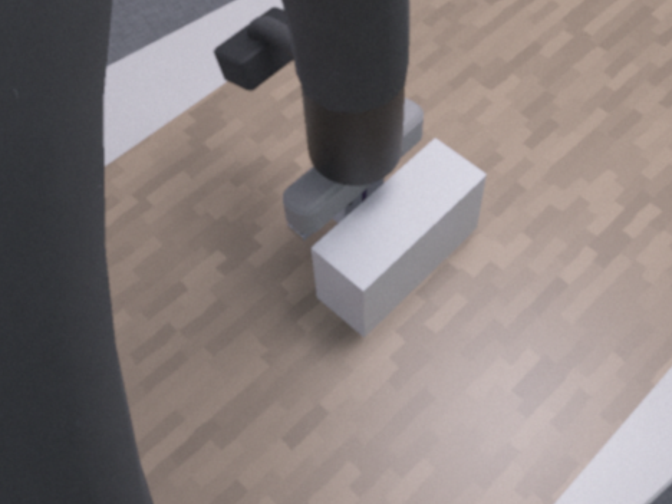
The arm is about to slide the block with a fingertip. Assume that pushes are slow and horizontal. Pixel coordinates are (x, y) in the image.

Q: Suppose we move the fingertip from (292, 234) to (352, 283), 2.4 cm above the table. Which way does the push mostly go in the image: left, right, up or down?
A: right

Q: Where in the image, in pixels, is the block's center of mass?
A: (400, 237)

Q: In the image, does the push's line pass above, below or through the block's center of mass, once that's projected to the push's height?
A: Below it

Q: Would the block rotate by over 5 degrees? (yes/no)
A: yes
